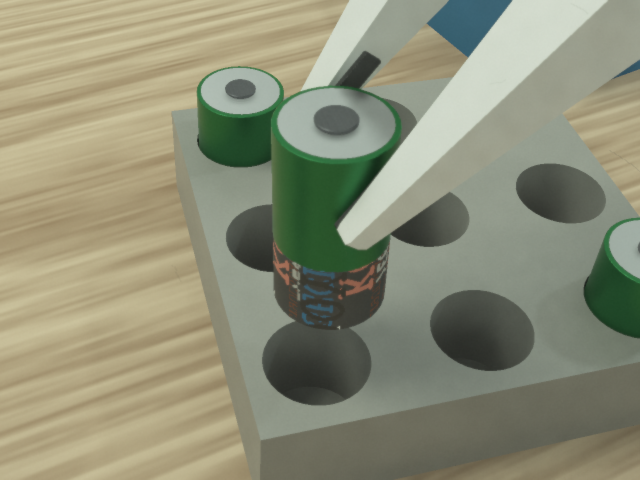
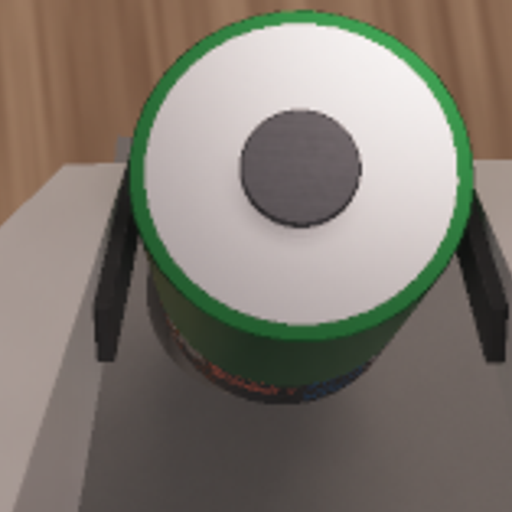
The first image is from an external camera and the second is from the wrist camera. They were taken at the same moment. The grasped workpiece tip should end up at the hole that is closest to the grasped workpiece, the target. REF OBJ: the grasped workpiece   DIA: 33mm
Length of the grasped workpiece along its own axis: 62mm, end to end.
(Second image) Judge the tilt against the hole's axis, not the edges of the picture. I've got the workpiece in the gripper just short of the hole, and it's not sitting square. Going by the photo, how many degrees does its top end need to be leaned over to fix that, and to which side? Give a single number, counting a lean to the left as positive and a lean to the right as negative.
1.8°

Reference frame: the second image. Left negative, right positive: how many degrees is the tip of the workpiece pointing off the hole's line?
-1.8°

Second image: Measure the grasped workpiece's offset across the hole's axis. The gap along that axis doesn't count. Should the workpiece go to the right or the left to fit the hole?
It should go to the left.

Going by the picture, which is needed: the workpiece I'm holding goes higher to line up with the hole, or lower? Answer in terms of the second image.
higher
